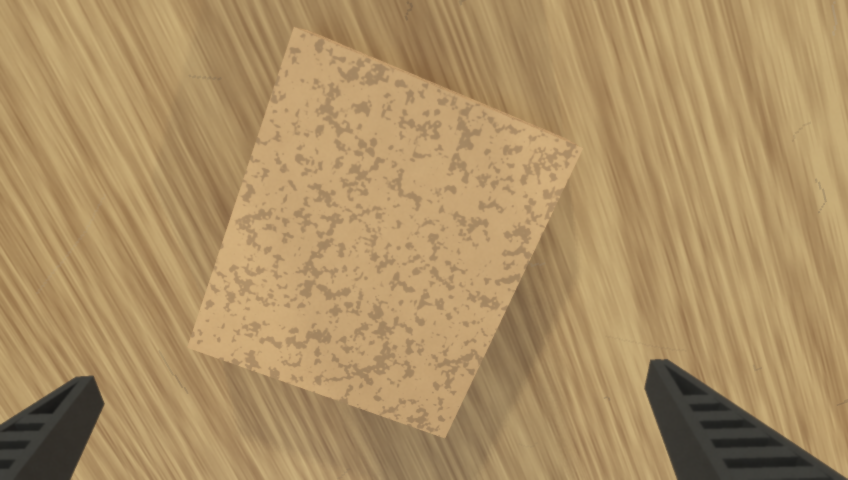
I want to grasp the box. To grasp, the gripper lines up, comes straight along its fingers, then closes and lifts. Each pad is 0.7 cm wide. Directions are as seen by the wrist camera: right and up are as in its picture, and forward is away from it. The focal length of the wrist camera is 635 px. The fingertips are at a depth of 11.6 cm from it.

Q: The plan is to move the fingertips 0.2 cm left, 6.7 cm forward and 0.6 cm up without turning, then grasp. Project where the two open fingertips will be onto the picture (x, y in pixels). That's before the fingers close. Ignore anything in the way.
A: [212, 315] and [559, 305]

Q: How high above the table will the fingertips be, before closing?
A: 0.8 cm

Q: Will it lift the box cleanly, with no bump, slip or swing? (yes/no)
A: no

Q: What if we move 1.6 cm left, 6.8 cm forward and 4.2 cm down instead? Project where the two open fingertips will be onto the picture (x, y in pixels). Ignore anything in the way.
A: [165, 479] and [510, 469]
